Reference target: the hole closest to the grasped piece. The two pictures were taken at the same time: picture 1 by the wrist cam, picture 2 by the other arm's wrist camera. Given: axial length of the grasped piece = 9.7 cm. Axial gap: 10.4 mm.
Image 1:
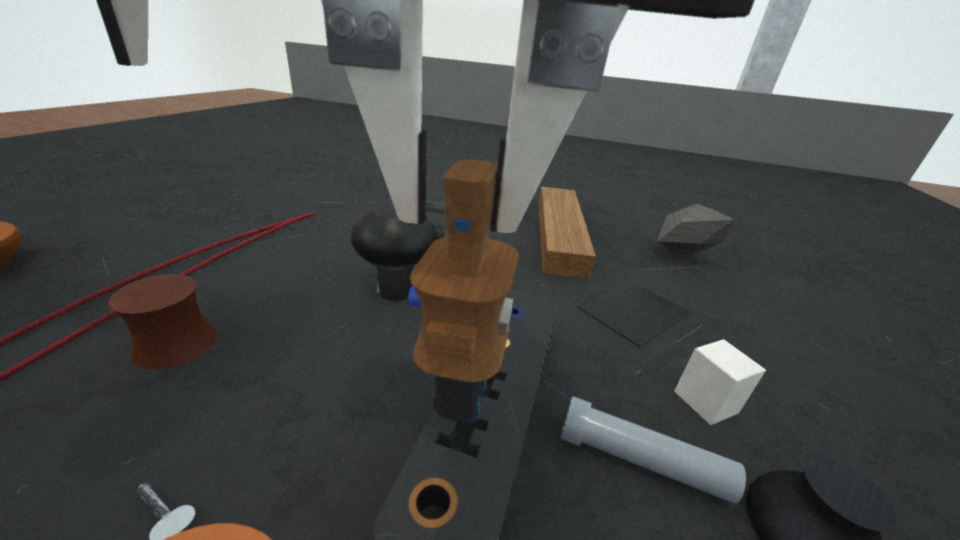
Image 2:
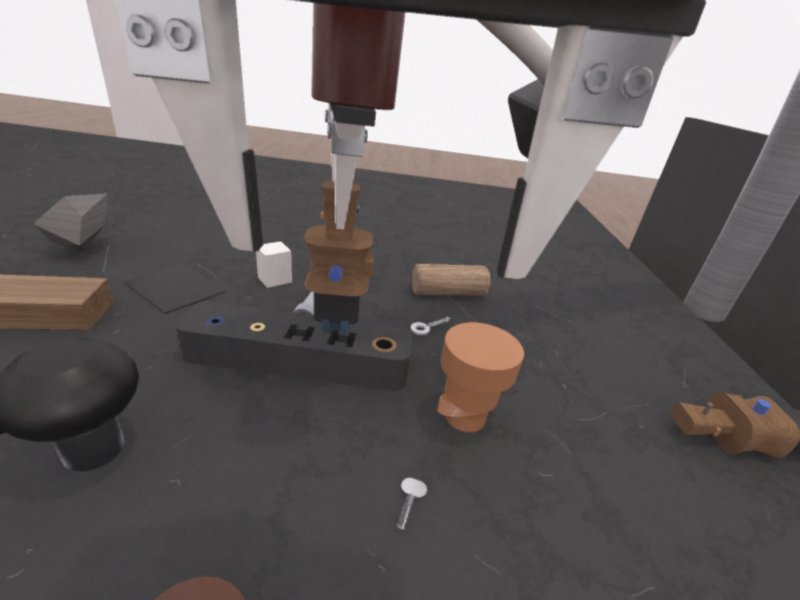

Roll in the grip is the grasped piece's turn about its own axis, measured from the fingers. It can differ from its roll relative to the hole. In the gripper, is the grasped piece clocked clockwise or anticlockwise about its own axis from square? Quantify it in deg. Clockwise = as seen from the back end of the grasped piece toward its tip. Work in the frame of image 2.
Clockwise, 9°

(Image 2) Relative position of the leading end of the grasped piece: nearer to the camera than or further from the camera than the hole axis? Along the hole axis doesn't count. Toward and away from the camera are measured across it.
Nearer

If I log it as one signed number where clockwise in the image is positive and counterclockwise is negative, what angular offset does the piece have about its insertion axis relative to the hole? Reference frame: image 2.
-6°

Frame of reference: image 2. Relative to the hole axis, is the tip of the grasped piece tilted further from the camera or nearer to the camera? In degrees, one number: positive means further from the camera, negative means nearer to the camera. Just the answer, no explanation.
1

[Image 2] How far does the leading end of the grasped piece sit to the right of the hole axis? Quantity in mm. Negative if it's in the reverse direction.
-4

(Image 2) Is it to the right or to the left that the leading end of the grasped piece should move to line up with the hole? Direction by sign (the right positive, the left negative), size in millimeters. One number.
4
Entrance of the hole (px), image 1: (462, 431)
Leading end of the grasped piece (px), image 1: (460, 405)
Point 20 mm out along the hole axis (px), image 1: (465, 398)
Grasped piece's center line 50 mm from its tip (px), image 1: (465, 306)
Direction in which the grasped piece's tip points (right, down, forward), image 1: [-0.06, 0.86, 0.51]
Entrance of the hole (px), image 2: (342, 338)
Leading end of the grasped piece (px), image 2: (335, 327)
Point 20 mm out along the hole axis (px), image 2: (343, 314)
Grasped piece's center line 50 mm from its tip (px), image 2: (338, 262)
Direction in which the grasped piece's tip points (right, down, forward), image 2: [-0.12, 0.83, 0.54]
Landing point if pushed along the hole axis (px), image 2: (335, 340)
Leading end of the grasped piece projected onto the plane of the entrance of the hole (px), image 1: (459, 421)

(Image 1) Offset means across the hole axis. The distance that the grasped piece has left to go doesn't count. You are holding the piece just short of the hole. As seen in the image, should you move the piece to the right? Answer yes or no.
Yes
